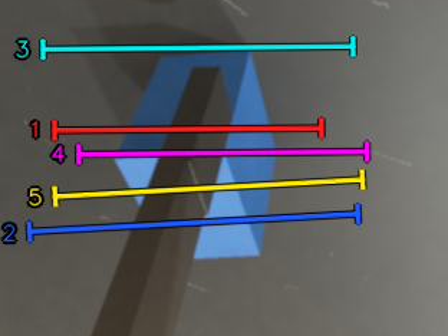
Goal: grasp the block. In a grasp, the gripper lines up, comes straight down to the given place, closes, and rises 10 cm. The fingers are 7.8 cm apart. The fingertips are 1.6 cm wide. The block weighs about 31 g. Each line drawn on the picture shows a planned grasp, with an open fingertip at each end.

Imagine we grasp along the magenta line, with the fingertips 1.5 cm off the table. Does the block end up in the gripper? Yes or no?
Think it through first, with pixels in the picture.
Open fingertips: (78, 154) and (366, 151)
Way in: clear.
The fingers overlap it by 1.7 cm from their tips.
Width at the pads: 2.4 cm
Once gripped, the pads press on it head-on.
Weight: about 31 g
Center of mass: (210, 154), 0.1 cm horizontally from the middle of where it's gripped
The pads can hold that.
Answer: Yes
